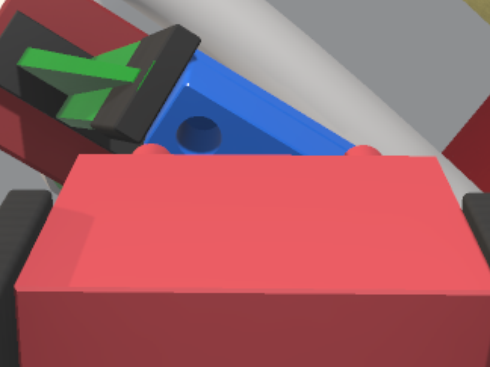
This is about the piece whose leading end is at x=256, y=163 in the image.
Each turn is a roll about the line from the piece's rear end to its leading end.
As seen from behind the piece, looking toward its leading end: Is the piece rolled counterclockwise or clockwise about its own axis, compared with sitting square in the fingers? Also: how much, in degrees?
0°
